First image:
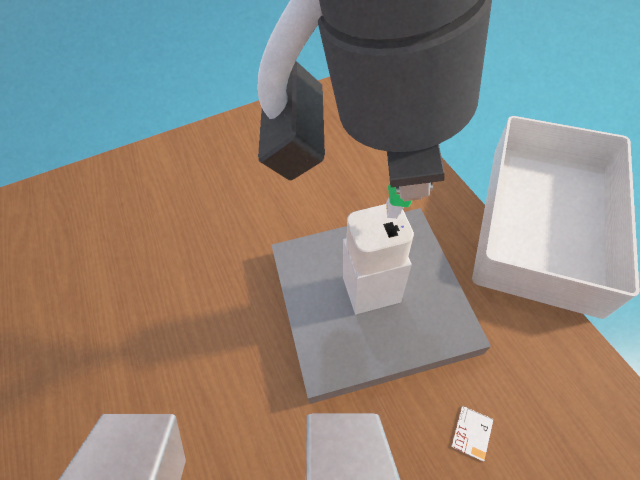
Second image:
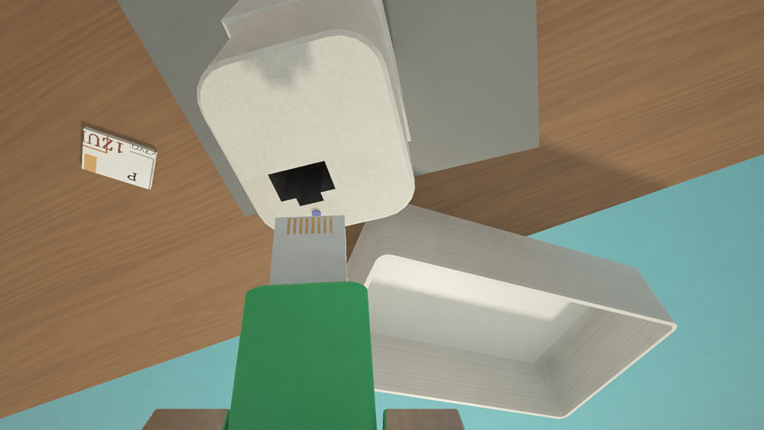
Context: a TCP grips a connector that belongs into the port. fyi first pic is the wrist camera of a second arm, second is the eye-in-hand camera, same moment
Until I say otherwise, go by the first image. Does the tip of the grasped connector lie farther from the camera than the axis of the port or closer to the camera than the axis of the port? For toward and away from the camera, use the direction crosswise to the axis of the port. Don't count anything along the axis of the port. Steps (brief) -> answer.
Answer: The first image: tip at x=391, y=211, port at x=390, y=229
The second image: tip at x=312, y=227, port at x=302, y=181
Let g be the gap along the axis, d the offset away from the first image's camera, and s the offset to the right in the first image
s ≈ -1.6 mm
In the first image it looks 11.7 mm out along the axis: 0.58 g + 0.82 d = 11.7
In the second image it looks 3.1 mm across the axis (right is positive): 1.0 d + 0.03 s = 3.1
Solving: g = 15.7 mm, d = 3.1 mm
Answer: Farther

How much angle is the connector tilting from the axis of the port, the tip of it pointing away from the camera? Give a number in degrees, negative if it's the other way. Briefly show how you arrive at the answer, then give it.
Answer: If it were straight, the connector would be seen about 38° from end-on
It's seen about 44° from end-on
Its rear end leans 44 - 38 = 6° farther from the camera, so its tip points closer to the camera
Answer: -6

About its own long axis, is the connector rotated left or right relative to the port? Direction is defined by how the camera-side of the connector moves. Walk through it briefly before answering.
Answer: Across its tip, its midline runs from x=384, y=210 to x=397, y=212
Matched to the port, that would run from x=385, y=212 to x=397, y=210
So it's rolled about 16° left
Answer: Left

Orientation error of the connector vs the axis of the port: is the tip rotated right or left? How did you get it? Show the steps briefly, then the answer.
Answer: Tip at x=391, y=211
10 mm back along its center line: x=396, y=201
If it were straight, that would be at x=392, y=202
The difference has a component of 3.2 px right
At about 1.61 px/mm, that's 3.2 / 1.61 = 2.0 mm
Its rear end leans asin(2.0 / 10) = 12° that way, so its tip points left
Answer: Left
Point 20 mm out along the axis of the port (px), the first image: x=393, y=211
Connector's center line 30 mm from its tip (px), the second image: x=307, y=403
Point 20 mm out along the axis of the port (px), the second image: x=290, y=247
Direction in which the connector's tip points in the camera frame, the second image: [-0.09, -0.78, 0.61]
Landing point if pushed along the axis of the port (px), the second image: x=318, y=178
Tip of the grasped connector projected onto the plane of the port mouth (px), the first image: x=388, y=225

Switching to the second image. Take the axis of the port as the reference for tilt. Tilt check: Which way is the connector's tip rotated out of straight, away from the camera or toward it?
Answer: The tip is rotated 11° toward the camera.

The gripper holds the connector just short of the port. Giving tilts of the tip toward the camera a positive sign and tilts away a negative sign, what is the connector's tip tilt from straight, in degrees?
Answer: +11°
